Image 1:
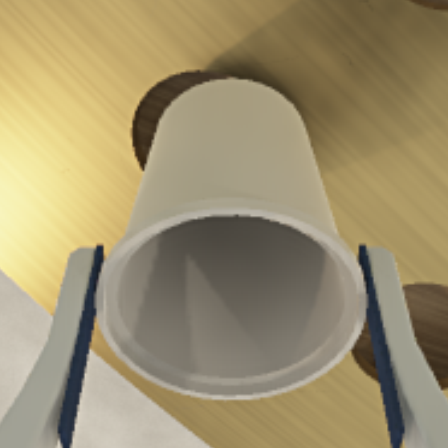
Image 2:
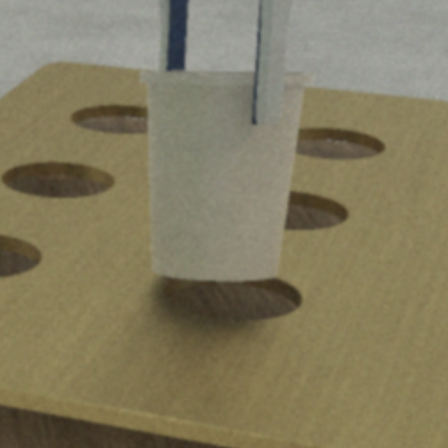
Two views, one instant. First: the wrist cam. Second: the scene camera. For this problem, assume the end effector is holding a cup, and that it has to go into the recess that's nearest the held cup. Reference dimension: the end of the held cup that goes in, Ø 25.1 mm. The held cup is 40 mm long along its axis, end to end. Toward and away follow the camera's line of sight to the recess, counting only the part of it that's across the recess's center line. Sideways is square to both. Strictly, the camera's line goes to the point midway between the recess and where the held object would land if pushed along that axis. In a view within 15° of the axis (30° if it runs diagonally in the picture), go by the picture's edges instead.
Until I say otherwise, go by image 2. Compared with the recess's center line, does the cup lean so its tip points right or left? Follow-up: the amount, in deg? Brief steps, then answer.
Tip at (213, 272)
30 mm back along its center line: (222, 122)
If it were straight, that would be at (228, 129)
The difference has a component of 6.9 px left
At about 5.17 px/mm, that's 6.9 / 5.17 = 1.3 mm
Its tail end leans asin(1.3 / 30) = 2° that way, so its tip points right
So: 2° right
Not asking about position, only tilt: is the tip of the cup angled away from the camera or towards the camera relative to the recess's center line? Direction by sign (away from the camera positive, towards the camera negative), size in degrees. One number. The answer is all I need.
-14
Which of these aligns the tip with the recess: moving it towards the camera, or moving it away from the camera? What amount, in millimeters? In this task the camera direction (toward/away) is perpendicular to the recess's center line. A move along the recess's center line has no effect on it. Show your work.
Image 2: tip at (213, 272), recess at (233, 293)
Image 1: tip at (231, 146), recess at (207, 145)
Let g be the gap along the axis, d the offset away from image 2's camera, and s the offset to the right in image 2
s ≈ -4.3 mm
In image 2 it looks 4.0 mm out along the axis: 0.93 g + 0.37 d = 4.0
In image 1 it looks 3.4 mm across the axis (right is positive): 1.0 d - 0.1 s = 3.4
Solving: g = 3.1 mm, d = 3.0 mm
So: 3.0 mm towards
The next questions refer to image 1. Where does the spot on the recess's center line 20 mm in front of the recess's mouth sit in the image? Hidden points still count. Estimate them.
(174, 204)
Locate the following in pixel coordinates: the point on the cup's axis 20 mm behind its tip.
(231, 219)
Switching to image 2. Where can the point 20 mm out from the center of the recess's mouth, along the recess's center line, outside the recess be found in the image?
(243, 199)
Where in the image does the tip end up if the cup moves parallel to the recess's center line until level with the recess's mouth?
(212, 286)
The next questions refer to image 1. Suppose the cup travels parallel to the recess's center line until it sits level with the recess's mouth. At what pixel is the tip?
(235, 137)
